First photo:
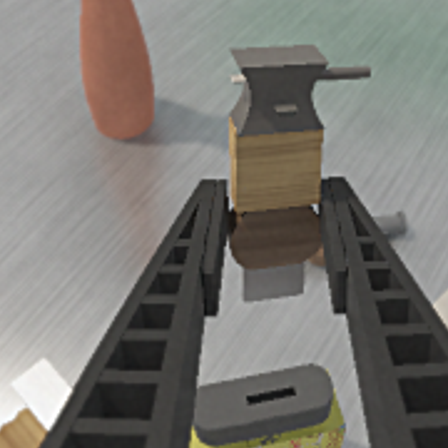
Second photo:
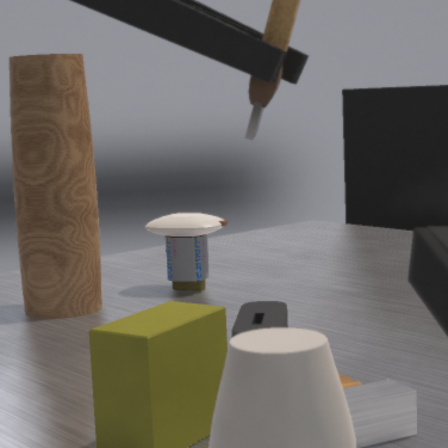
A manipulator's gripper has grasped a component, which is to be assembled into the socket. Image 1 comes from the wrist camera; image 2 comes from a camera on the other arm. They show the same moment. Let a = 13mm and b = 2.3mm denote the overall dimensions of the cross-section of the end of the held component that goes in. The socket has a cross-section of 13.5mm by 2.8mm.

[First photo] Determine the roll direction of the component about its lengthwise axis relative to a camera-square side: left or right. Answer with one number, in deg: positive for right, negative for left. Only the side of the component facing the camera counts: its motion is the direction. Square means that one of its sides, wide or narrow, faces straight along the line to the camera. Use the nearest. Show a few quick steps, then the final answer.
Across its tip, its midline runs from [243, 299] to [300, 291]
Square to the camera, that would run from [243, 295] to [301, 296]
So it's rolled about 14° right
Answer: 14
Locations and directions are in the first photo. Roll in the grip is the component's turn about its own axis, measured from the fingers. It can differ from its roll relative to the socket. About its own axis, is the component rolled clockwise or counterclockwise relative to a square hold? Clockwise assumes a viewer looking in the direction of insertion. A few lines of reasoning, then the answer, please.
Across its tip, its midline runs from [243, 299] to [300, 291]
Square in the fingers, that would run from [243, 295] to [301, 295]
So it's rolled about 13° counterclockwise
Answer: Counterclockwise
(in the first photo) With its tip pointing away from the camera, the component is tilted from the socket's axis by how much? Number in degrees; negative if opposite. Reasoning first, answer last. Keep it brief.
If it were straight, the component would be seen about 32° from end-on
It's seen about 50° from end-on
Its tail end leans 50 - 32 = 18° away from the camera, so its tip points towards the camera
Answer: -18
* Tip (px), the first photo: [272, 295]
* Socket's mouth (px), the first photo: [271, 395]
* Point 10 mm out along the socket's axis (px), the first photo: [271, 380]
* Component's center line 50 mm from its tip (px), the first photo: [277, 70]
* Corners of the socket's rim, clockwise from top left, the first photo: [245, 396], [294, 386], [296, 395], [248, 405]
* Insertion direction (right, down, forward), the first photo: [-0.08, 0.67, 0.73]
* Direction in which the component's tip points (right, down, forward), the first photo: [-0.07, 0.87, 0.49]
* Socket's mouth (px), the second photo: [258, 318]
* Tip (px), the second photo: [250, 136]
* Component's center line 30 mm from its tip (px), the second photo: [279, 28]
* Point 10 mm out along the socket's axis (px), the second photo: [256, 283]
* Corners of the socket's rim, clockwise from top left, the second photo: [255, 313], [264, 312], [261, 324], [251, 324]
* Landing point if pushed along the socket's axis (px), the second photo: [258, 318]
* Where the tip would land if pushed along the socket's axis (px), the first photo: [271, 395]
